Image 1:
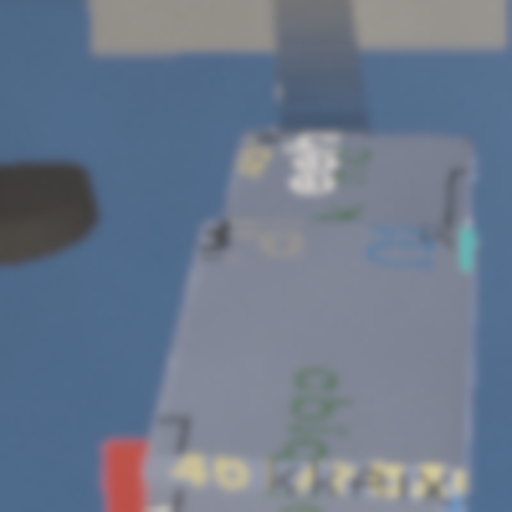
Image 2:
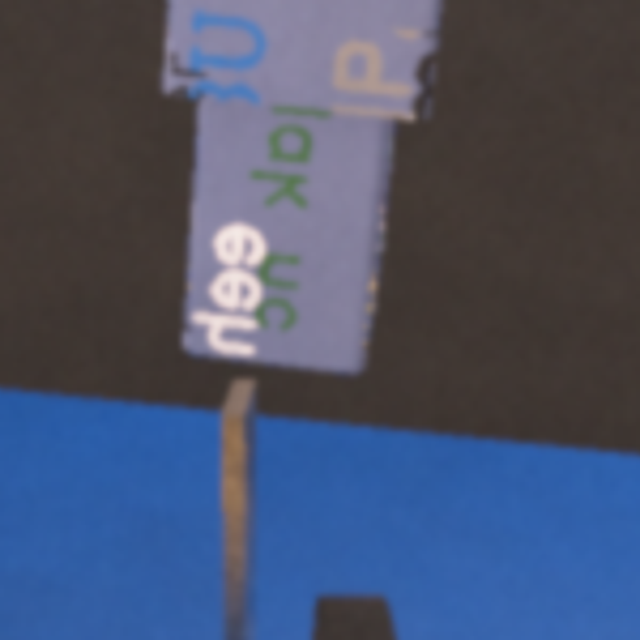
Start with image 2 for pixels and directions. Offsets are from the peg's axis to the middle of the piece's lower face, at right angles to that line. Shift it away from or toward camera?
Toward
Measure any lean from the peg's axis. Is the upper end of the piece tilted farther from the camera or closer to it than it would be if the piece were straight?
closer
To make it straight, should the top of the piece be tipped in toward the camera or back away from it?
It should be tipped 7 degrees back away from the camera.
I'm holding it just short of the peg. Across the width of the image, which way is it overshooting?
To the right.
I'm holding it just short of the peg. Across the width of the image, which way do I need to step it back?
To the left.
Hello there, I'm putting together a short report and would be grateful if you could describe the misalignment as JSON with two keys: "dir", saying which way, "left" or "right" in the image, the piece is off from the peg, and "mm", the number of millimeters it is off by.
{"dir": "right", "mm": 3.5}
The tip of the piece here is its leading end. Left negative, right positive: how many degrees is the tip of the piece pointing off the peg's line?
-4°
